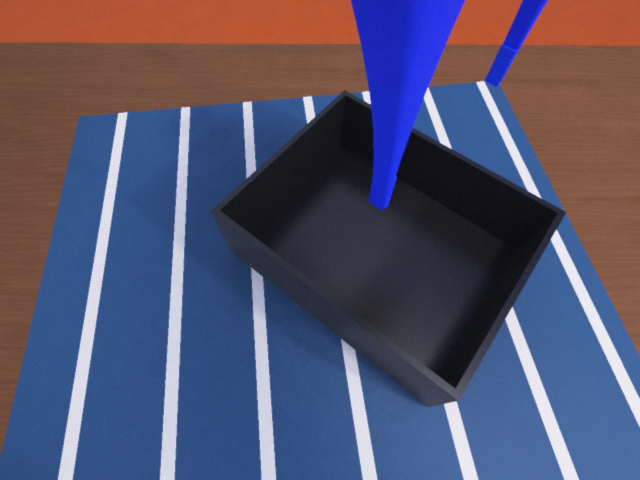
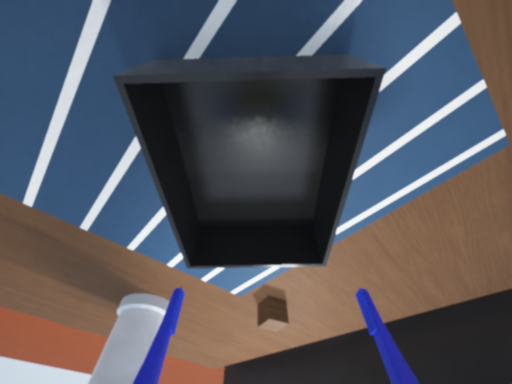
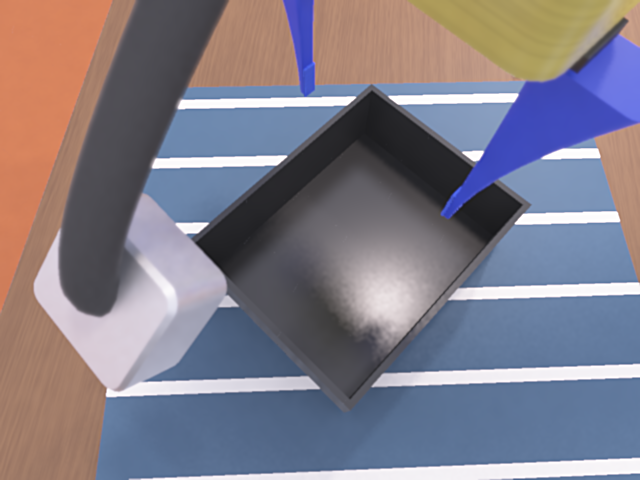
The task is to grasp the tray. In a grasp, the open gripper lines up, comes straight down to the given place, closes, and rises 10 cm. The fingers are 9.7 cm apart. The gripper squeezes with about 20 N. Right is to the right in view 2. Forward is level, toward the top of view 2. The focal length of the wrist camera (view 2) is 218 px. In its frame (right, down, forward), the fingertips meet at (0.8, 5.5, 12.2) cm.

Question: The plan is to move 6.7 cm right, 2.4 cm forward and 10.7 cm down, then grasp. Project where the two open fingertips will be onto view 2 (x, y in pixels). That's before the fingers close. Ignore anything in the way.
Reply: (285, 157) and (395, 158)

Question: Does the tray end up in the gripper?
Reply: Yes

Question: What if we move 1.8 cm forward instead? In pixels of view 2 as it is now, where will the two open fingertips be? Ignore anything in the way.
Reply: (176, 272) and (366, 273)

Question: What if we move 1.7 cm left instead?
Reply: (153, 290) and (327, 291)

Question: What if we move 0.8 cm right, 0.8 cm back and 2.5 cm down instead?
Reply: (207, 260) and (352, 260)

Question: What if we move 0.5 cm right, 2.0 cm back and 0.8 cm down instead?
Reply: (201, 293) and (351, 293)

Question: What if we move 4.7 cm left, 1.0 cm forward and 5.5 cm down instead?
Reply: (135, 210) and (269, 211)

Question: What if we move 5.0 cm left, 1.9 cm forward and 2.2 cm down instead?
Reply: (99, 237) and (266, 238)

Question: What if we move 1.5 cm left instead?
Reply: (156, 290) and (330, 291)
